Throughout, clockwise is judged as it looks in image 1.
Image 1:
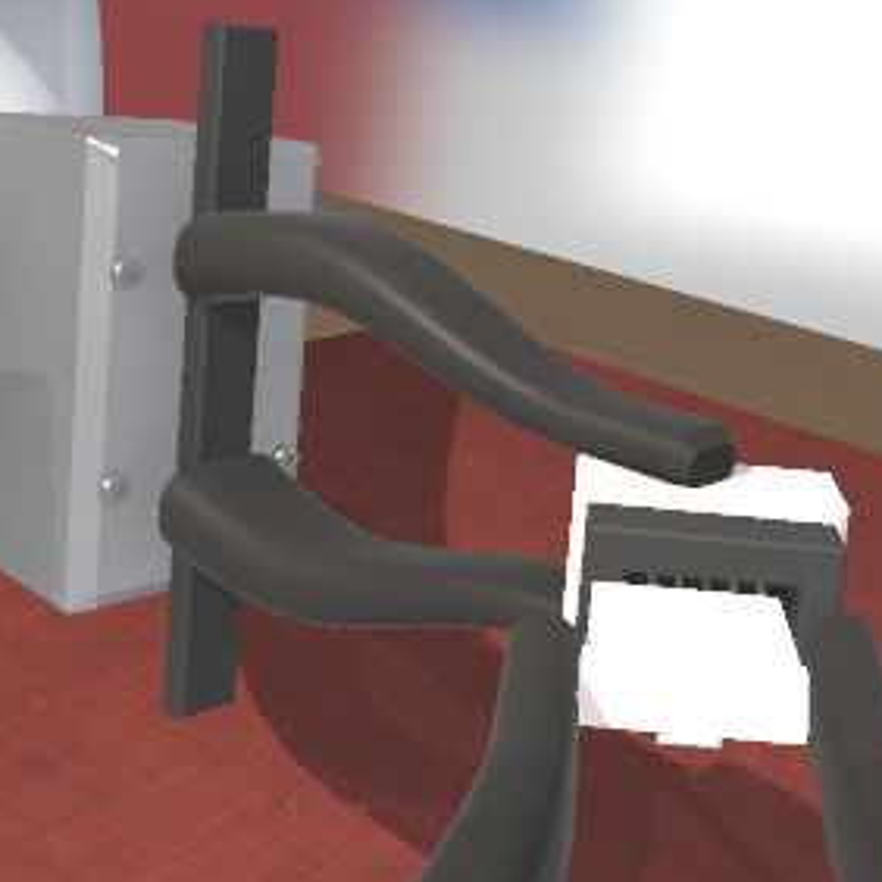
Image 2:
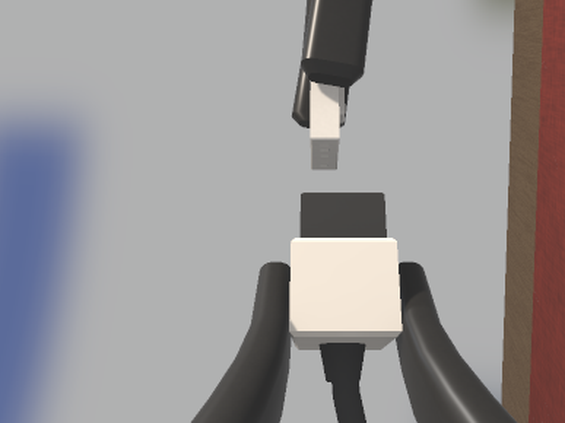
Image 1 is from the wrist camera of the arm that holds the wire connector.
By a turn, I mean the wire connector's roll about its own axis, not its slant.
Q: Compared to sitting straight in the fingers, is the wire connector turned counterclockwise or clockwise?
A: Clockwise
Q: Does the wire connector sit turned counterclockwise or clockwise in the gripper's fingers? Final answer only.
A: Clockwise
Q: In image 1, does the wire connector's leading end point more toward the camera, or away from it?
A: Away
